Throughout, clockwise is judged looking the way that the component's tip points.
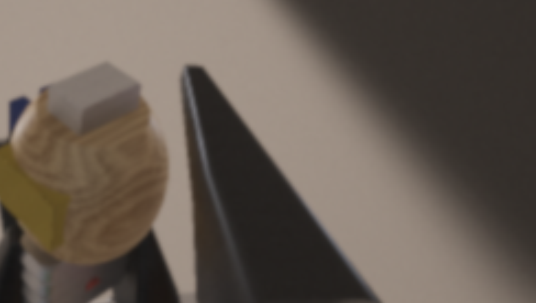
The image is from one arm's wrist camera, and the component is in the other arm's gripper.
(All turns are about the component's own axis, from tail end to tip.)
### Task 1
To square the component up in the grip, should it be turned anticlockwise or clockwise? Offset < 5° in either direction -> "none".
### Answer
anticlockwise
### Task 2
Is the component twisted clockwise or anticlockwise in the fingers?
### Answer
clockwise
